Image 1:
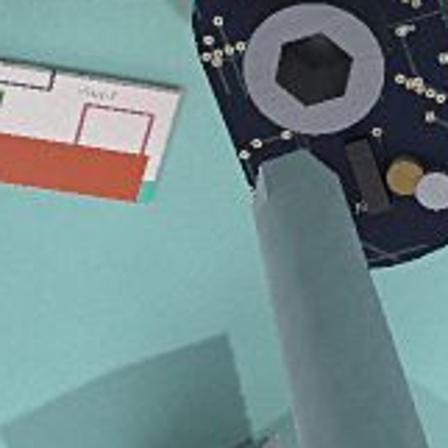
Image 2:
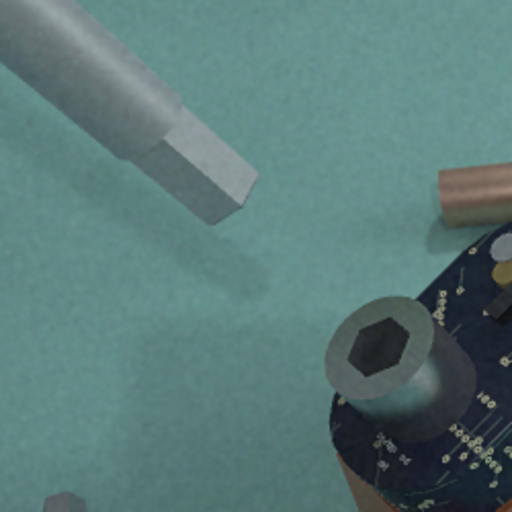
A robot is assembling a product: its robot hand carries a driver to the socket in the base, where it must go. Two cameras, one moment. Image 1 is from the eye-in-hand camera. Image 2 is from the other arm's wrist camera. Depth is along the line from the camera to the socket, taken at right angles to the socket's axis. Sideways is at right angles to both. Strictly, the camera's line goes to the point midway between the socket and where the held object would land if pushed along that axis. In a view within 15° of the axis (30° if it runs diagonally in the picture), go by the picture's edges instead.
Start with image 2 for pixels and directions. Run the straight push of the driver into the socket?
No. Swing the driver's tail end 5° right and 11° towards the camera, pivoting on its tip. Then push it straight in.
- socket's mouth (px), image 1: [313, 69]
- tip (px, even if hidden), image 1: [294, 189]
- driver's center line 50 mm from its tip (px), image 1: [356, 422]
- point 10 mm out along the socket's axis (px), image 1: [307, 109]
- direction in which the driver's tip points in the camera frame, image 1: [-0.10, -0.28, 0.95]
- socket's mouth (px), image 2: [378, 346]
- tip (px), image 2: [230, 196]
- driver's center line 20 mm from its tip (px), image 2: [56, 47]
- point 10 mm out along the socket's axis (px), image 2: [331, 299]
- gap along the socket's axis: 28.0 mm
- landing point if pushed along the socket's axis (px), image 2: [378, 346]
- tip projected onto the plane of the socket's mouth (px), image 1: [314, 70]

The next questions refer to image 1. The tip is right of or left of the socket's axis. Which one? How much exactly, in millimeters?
right, 0.1 mm
